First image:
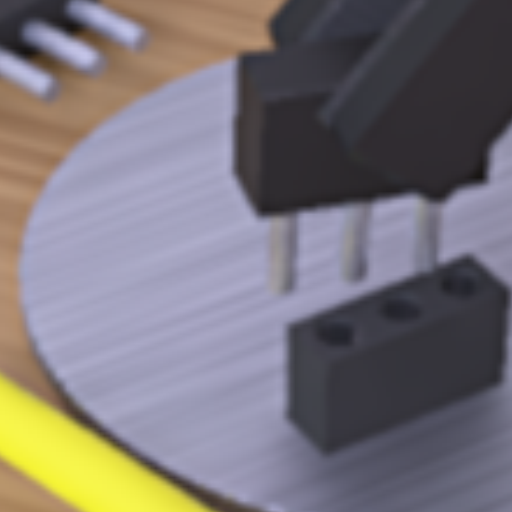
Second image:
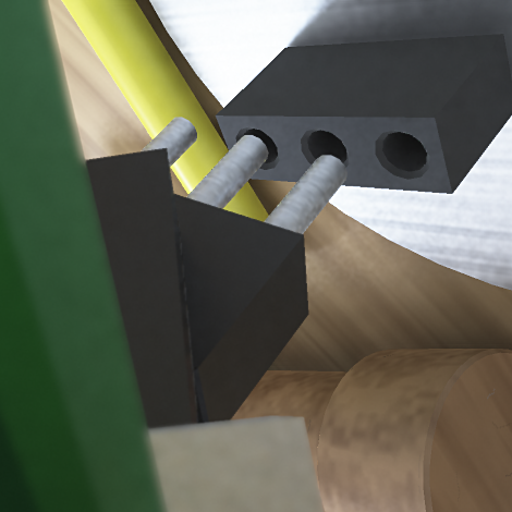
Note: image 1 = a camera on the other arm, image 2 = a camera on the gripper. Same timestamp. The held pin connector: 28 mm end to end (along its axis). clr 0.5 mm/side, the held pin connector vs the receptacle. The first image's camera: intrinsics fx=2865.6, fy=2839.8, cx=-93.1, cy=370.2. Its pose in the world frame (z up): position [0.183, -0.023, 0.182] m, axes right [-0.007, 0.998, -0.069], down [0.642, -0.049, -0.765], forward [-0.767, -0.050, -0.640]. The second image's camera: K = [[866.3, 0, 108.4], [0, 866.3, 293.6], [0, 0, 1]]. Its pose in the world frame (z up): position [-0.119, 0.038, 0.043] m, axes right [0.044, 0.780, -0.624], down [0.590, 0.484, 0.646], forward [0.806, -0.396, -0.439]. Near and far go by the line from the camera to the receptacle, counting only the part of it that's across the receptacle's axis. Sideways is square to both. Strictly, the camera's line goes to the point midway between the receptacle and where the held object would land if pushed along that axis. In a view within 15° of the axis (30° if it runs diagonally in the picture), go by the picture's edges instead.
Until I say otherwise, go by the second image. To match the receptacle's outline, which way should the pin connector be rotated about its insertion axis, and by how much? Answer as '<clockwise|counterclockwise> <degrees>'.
counterclockwise 15

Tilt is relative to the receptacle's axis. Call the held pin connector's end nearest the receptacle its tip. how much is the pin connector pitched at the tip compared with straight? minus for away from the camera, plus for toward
-2°

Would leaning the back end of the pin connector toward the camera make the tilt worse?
Yes

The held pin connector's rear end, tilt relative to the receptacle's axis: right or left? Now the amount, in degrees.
right, 1 degree

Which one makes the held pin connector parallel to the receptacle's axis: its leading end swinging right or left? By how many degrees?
right, 1 degree

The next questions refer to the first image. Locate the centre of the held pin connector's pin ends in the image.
[351, 274]

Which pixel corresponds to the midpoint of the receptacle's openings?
[400, 306]

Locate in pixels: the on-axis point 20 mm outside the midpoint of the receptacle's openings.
[407, 157]

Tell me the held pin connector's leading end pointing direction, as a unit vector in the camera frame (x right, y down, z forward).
[0.04, 0.78, 0.63]

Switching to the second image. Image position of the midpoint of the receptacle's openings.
[324, 151]

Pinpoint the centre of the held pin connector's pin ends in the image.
[253, 148]

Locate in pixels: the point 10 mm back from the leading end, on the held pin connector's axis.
[195, 212]

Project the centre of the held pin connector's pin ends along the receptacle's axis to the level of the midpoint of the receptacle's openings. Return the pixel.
[277, 123]

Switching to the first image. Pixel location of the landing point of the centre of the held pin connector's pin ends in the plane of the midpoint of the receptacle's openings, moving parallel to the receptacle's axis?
[350, 305]
